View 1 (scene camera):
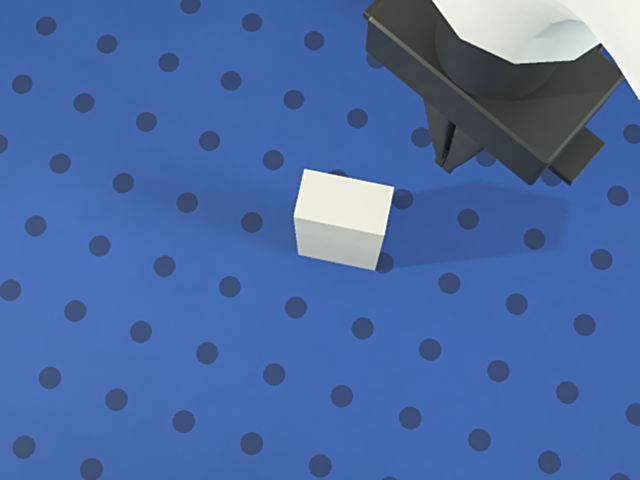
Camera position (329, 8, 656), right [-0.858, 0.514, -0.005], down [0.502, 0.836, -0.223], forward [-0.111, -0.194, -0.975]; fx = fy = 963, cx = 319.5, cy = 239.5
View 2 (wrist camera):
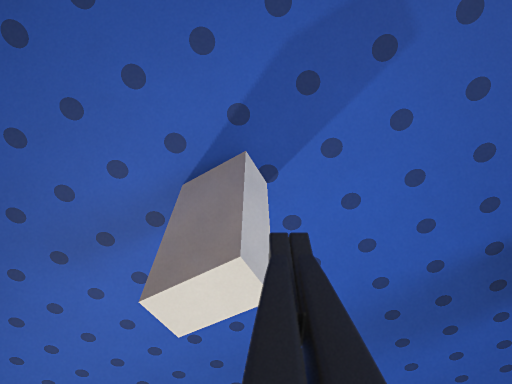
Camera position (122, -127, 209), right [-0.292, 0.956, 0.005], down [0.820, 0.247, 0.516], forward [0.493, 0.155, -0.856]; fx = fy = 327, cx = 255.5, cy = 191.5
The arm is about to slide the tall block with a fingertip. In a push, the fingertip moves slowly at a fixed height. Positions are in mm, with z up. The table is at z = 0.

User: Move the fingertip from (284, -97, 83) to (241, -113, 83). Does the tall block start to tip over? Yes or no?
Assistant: Yes
